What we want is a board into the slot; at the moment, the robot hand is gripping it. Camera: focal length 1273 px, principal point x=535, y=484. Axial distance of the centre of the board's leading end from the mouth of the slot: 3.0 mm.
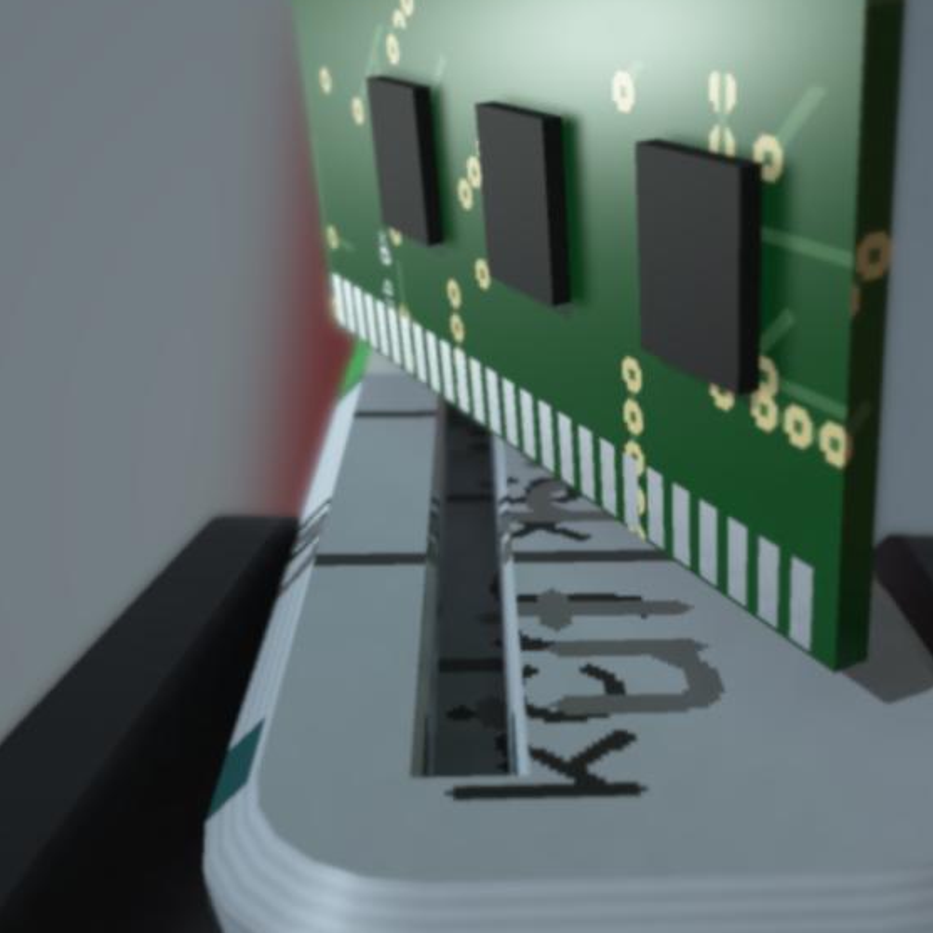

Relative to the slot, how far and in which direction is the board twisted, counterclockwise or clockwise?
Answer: It's twisted 25° counterclockwise.

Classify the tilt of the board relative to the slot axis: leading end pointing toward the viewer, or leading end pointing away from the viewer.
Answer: Away

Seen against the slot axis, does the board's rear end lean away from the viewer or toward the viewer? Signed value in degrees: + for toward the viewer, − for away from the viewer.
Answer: +4

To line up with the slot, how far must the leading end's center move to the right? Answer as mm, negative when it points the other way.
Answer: -2.8

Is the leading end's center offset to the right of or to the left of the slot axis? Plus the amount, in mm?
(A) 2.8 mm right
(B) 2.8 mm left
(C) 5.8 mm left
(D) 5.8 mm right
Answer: A

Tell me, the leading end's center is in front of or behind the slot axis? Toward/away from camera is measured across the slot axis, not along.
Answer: In front

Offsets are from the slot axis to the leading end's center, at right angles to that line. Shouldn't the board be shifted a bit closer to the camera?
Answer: No

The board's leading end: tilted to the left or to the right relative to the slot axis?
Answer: Right

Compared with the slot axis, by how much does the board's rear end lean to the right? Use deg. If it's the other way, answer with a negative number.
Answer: -4
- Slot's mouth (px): x=469, y=486
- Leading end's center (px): x=519, y=441
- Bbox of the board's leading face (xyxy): [338, 322, 854, 669]
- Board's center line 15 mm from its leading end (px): x=498, y=164
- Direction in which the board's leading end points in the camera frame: [0.06, 0.90, 0.42]
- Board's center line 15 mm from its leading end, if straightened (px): x=519, y=160
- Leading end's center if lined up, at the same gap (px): x=468, y=435
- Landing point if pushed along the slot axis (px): x=518, y=493
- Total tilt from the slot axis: 5°
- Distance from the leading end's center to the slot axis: 3.0 mm
